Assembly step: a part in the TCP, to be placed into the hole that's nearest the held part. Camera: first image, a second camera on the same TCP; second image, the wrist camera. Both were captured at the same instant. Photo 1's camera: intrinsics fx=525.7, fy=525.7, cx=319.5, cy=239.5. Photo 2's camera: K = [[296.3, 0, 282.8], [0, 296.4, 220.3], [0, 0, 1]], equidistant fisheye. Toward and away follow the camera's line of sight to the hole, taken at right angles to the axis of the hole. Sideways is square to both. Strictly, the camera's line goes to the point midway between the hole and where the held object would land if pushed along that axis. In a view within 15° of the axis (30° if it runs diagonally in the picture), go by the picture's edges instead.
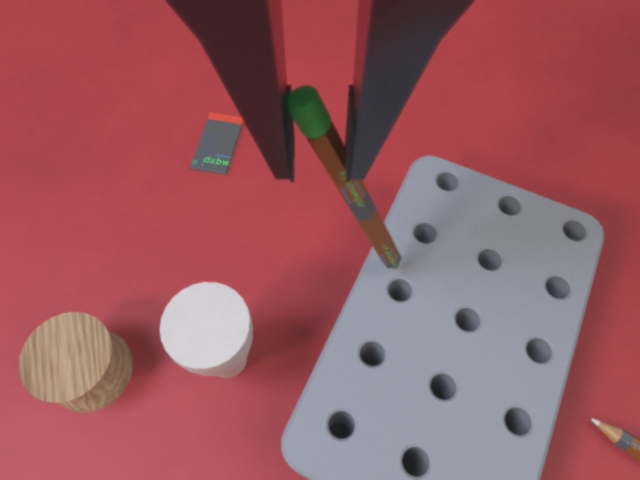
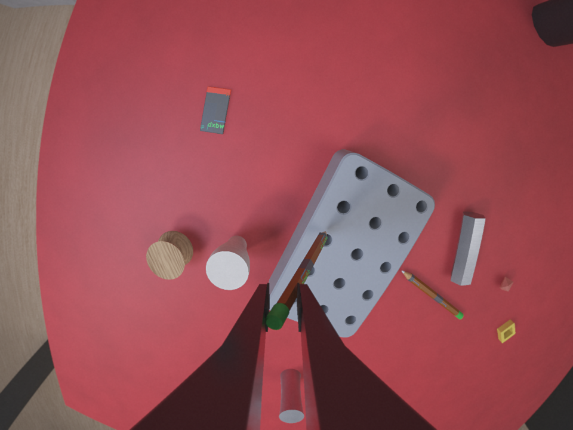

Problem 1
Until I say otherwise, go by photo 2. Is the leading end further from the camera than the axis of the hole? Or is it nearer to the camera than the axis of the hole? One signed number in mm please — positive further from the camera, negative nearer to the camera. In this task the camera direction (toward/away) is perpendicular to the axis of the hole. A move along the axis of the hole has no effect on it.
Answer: -7.9
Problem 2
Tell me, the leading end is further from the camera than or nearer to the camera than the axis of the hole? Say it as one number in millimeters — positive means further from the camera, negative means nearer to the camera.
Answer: -7.9
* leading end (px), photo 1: (397, 269)
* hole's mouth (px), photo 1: (400, 289)
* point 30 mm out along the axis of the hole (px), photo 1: (411, 260)
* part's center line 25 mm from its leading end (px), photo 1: (384, 247)
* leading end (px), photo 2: (325, 231)
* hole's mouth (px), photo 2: (325, 240)
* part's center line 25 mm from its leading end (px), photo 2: (318, 243)
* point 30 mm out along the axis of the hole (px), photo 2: (331, 255)
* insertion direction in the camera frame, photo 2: [0.00, -0.30, 0.95]
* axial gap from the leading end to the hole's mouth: 2.1 mm
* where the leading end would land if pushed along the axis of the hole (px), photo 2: (325, 230)
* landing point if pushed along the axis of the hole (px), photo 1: (396, 271)
